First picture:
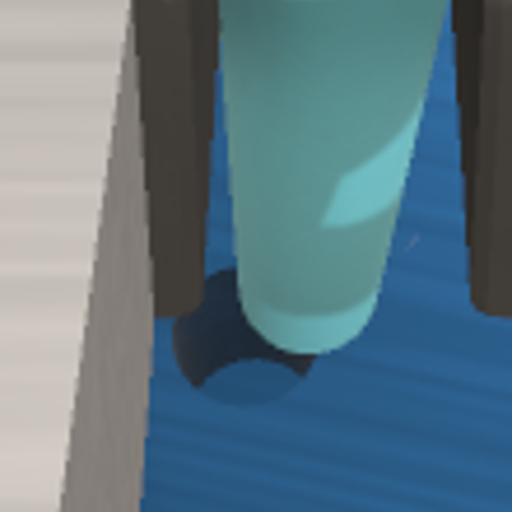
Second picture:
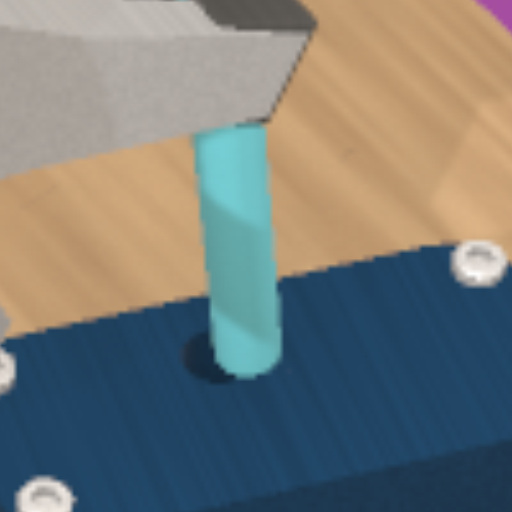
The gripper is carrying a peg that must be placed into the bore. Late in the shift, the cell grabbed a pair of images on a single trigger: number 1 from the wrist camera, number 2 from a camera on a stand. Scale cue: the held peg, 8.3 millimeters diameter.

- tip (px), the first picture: [308, 283]
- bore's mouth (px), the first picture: [245, 334]
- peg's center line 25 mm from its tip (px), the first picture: [316, 187]
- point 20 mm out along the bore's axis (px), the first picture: [232, 200]
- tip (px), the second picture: [248, 348]
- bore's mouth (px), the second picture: [217, 356]
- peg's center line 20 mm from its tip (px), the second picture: [239, 250]
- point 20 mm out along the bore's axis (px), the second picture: [231, 243]
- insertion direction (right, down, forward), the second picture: [0.00, 0.57, 0.82]
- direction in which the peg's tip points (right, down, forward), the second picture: [0.16, 0.46, 0.87]
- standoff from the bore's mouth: 4.2 mm
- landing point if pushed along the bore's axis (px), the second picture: [244, 372]
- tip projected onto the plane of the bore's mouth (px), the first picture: [309, 309]
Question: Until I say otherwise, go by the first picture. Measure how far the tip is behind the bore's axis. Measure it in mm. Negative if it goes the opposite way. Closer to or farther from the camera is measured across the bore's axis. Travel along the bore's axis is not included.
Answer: 1.3
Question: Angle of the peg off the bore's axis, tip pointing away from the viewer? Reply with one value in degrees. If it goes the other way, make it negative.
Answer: 11
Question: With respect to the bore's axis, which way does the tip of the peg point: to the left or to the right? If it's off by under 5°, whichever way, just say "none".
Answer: none
